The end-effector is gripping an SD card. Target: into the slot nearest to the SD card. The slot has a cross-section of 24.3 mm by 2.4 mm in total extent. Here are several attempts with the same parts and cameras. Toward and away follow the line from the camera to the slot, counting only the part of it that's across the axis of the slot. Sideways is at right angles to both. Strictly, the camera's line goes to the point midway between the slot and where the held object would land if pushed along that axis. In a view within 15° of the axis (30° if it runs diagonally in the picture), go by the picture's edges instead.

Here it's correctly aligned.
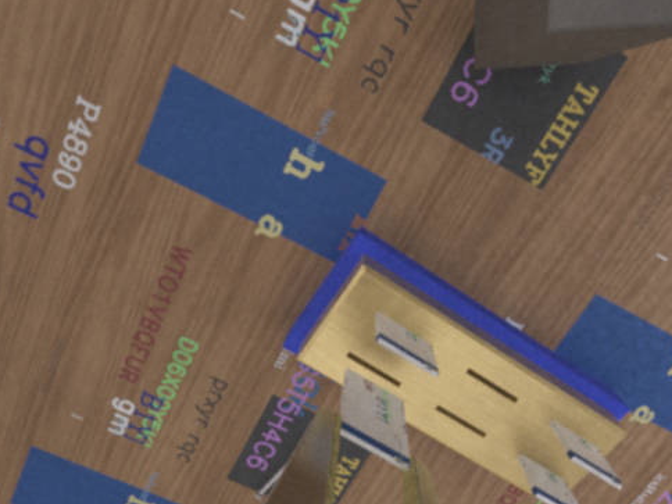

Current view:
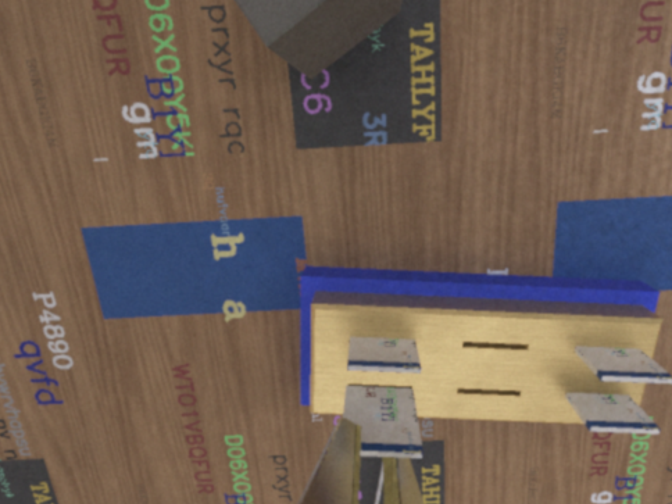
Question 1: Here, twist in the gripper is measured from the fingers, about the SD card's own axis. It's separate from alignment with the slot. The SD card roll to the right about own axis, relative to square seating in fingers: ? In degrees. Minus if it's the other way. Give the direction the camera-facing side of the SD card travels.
-31
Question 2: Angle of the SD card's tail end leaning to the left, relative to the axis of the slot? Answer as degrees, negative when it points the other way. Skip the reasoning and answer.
0
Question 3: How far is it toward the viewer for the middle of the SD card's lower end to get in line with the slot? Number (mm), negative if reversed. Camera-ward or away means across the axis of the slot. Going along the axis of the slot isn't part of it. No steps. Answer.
-5
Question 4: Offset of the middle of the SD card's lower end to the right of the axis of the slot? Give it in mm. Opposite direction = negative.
0
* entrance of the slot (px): (379, 387)

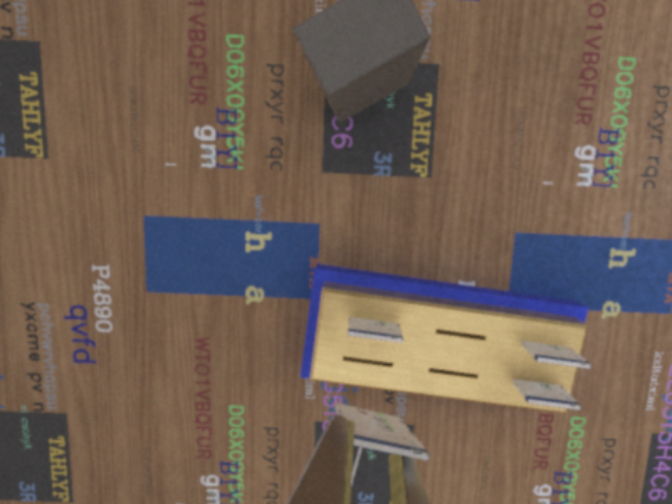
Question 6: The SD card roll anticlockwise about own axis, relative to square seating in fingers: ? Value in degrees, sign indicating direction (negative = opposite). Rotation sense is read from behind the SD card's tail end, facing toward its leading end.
16
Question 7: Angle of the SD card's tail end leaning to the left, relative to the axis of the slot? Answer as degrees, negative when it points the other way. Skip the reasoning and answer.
-12
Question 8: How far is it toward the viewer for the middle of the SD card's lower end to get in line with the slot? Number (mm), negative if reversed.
-3
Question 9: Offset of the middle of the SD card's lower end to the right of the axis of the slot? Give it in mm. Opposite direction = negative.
-1
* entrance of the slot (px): (368, 361)

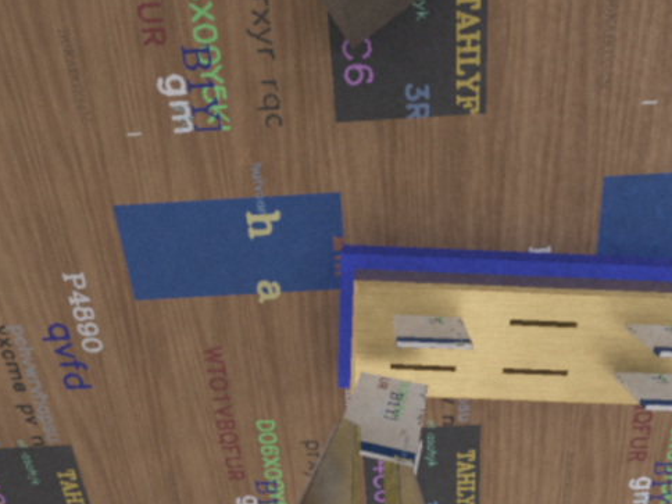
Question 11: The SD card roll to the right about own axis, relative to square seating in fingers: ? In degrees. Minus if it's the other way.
-32
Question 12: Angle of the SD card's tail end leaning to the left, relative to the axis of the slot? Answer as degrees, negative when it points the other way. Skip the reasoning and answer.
15
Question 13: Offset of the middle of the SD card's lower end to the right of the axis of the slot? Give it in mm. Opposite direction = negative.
-11
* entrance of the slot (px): (423, 367)

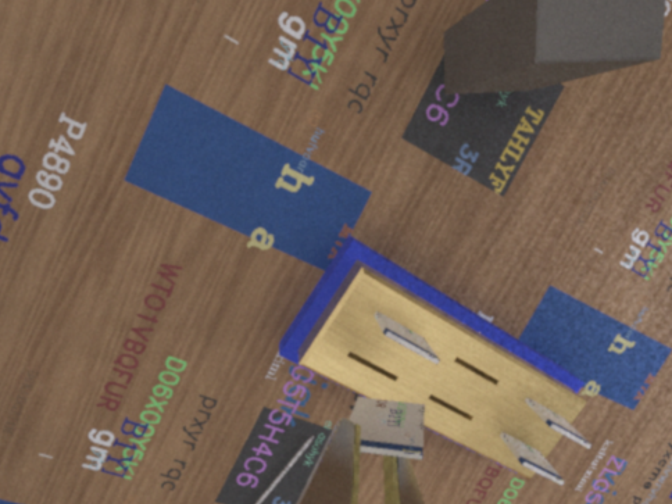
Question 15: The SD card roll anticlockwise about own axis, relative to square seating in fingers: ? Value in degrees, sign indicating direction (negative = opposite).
31
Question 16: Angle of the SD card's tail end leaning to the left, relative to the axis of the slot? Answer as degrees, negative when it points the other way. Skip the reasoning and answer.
15
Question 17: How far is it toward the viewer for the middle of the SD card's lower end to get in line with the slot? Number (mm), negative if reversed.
3
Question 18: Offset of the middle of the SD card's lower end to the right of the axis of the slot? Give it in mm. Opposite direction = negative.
1
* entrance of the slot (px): (373, 366)

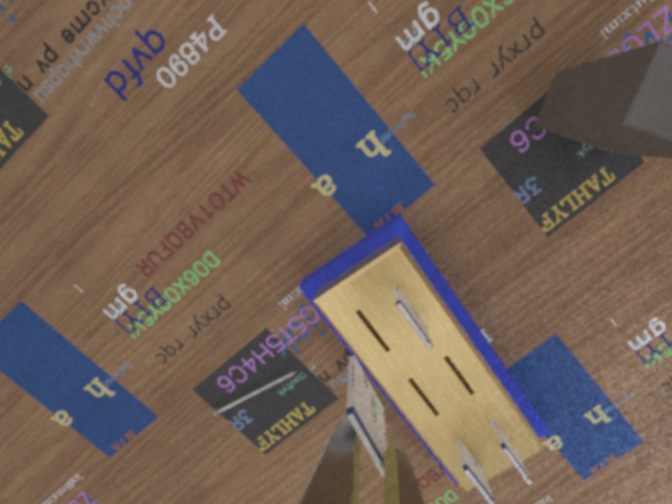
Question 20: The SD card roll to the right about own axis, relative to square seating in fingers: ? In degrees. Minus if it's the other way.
30
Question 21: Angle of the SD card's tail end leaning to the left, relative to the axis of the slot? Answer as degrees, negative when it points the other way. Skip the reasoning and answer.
0
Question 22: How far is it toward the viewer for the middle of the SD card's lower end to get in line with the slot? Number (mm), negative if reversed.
0
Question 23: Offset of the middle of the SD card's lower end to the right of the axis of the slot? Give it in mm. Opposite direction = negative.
-3
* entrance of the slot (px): (373, 331)

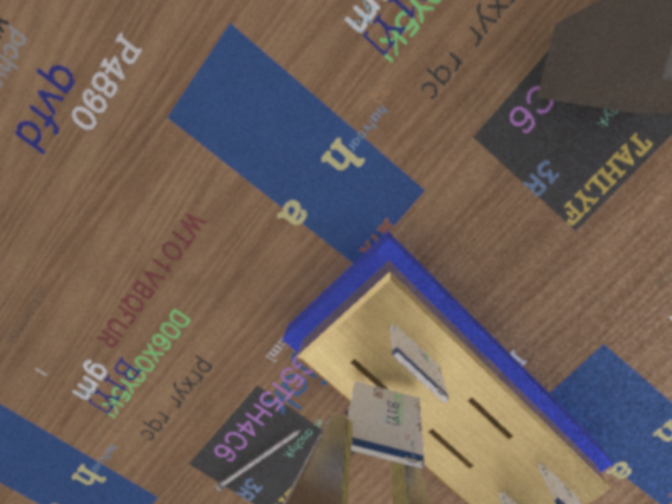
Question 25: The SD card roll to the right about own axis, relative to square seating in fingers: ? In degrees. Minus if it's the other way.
-20
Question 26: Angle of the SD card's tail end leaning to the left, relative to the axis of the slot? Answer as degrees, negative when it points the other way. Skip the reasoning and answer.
3
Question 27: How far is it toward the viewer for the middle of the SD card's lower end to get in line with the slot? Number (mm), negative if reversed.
2
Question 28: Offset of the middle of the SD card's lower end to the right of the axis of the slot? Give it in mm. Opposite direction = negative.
4
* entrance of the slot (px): (375, 381)

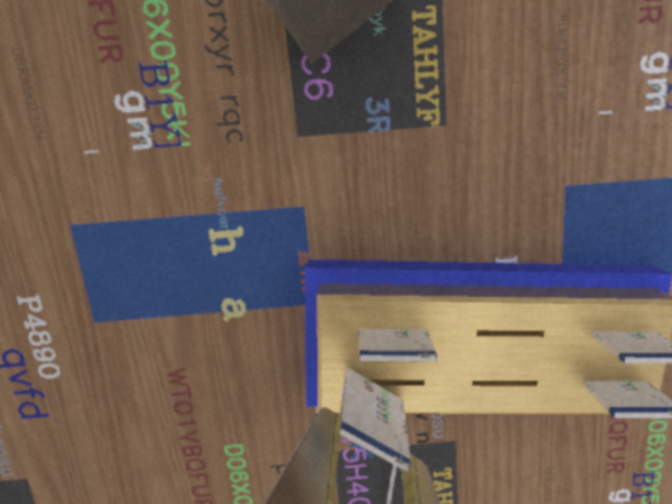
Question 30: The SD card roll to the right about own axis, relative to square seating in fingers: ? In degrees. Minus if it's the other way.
0
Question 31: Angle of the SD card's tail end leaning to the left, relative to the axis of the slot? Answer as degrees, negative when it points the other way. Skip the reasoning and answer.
2
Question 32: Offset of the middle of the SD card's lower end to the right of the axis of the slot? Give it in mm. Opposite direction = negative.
-6
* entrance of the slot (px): (391, 382)
